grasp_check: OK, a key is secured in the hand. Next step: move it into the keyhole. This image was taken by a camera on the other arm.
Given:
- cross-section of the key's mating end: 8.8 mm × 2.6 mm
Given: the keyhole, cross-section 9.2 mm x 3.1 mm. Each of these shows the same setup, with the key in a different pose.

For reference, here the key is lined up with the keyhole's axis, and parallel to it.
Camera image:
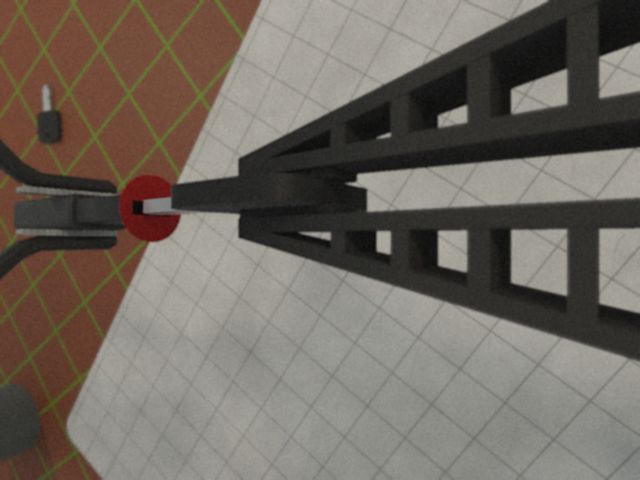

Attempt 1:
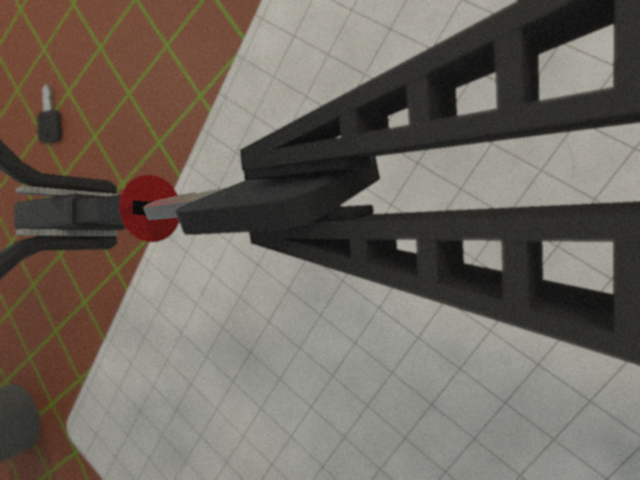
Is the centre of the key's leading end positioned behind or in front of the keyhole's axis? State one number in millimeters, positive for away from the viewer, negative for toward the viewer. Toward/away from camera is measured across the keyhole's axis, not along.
-2.0

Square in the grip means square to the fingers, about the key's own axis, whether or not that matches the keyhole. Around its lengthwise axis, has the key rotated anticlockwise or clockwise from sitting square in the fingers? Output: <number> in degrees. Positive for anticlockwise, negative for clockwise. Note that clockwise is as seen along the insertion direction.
13

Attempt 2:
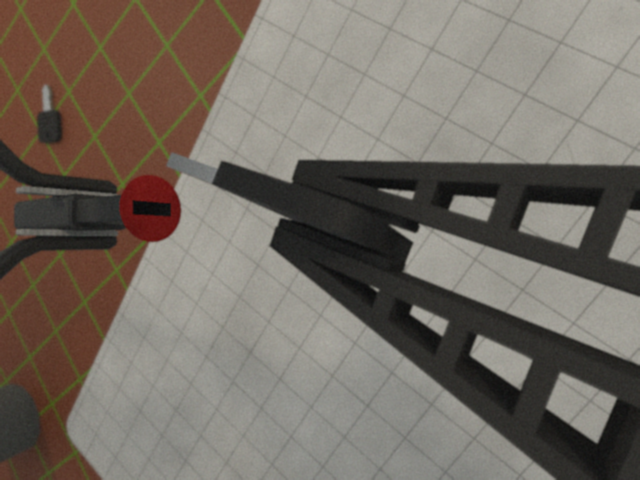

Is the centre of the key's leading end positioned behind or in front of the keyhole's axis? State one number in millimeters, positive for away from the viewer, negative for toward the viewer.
-0.5

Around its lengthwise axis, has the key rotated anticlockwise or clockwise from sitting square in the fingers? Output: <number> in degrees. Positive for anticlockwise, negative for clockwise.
-6

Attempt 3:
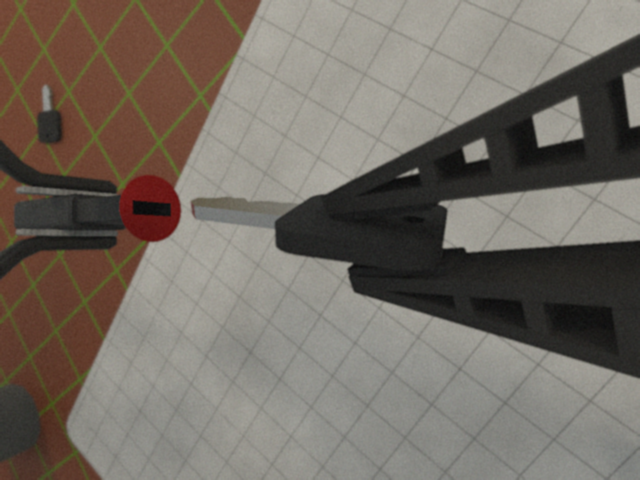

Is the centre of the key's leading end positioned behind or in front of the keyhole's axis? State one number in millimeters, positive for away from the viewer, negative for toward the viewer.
0.0

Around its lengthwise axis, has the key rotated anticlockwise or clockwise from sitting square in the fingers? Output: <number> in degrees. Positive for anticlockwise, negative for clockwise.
-2
